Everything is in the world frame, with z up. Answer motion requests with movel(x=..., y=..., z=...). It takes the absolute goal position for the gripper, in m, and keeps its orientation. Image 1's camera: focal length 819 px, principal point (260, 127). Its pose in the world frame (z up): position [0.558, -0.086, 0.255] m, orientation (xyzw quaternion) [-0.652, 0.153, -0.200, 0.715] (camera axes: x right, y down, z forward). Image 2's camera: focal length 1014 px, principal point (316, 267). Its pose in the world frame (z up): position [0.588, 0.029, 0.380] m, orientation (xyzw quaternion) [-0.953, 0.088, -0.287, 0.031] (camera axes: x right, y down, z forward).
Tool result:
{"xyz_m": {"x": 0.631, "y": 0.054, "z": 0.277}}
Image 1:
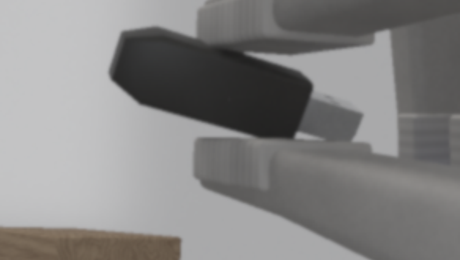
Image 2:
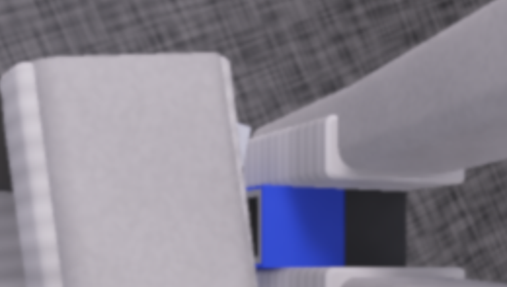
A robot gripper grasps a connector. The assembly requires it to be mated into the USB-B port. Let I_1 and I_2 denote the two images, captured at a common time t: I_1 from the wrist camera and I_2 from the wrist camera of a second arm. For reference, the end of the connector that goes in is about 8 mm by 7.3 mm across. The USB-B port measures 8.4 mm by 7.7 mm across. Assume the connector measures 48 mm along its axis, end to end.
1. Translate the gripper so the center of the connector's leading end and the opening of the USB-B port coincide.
movel(x=0.641, y=0.046, z=0.260)
